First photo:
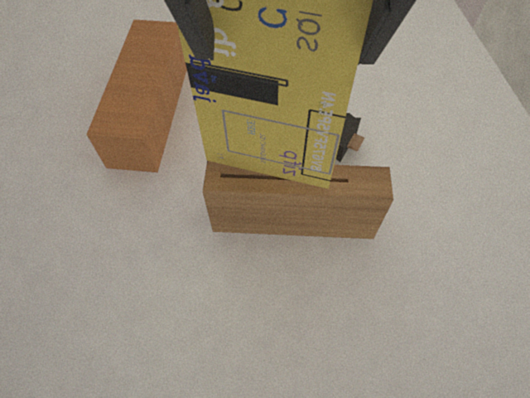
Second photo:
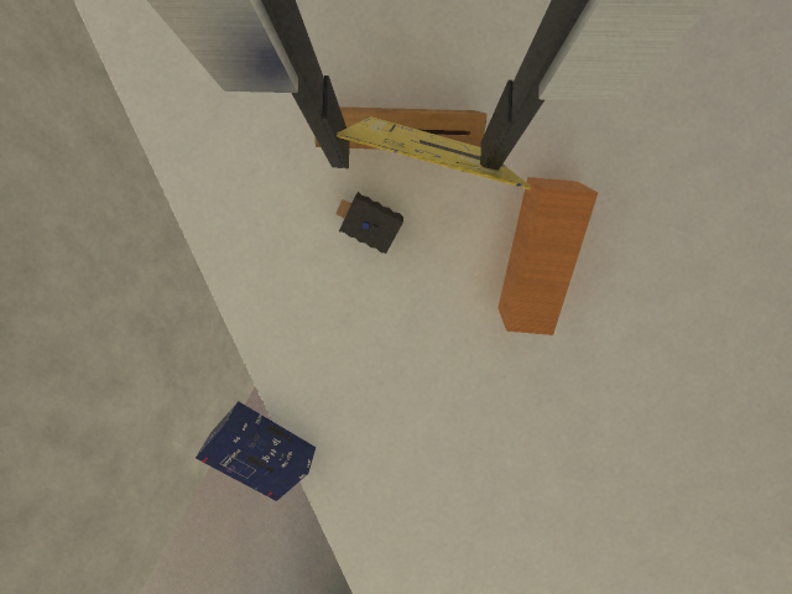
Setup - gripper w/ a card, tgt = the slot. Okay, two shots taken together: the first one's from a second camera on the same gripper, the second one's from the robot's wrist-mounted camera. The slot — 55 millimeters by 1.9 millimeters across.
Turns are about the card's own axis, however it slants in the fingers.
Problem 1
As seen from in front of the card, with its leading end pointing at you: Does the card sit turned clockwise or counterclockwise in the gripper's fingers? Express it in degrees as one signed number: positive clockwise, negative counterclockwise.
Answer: -13
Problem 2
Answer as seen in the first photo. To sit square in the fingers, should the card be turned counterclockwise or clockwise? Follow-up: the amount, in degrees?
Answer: Counterclockwise, 13 degrees
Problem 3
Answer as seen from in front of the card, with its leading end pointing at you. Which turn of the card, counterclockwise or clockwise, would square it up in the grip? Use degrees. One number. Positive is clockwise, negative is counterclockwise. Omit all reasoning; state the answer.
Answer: 13
